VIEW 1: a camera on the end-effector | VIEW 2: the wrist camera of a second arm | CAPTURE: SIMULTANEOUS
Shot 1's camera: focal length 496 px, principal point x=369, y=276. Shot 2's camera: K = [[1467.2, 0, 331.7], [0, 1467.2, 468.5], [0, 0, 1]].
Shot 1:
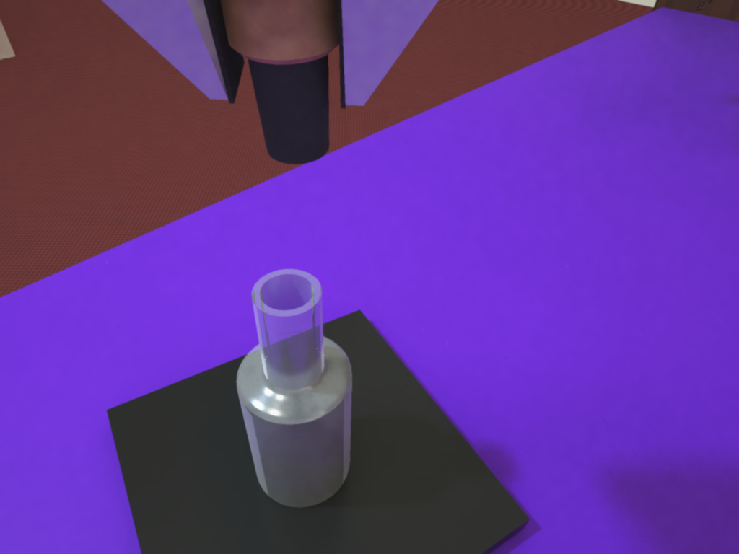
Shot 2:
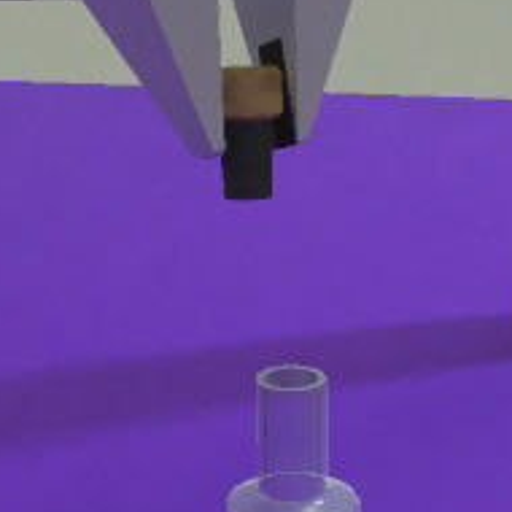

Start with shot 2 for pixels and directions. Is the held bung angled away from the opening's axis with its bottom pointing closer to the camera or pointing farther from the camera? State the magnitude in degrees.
6° closer
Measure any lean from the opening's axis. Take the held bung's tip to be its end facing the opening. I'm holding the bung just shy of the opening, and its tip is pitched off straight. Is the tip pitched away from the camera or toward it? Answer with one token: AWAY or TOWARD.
TOWARD
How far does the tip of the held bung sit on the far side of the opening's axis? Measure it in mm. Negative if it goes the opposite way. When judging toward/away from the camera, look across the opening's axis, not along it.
+3.8
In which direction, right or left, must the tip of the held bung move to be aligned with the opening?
Right
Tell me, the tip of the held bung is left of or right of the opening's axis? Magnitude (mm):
8.7 mm left
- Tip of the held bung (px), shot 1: x=298, y=146
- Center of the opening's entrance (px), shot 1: x=286, y=291
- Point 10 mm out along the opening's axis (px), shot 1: x=283, y=258
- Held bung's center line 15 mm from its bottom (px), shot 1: x=288, y=56
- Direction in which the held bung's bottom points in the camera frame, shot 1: [-0.01, 0.68, 0.73]
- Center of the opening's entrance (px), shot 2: x=291, y=377
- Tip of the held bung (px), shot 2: x=248, y=196
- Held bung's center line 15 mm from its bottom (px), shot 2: x=245, y=126
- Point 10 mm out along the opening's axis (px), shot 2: x=290, y=335
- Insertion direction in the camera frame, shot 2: [0.00, 0.91, 0.41]
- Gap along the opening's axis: 40.5 mm
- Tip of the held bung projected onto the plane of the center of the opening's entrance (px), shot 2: x=252, y=372
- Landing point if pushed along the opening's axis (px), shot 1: x=308, y=315
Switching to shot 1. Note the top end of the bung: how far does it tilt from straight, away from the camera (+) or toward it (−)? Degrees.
-5°
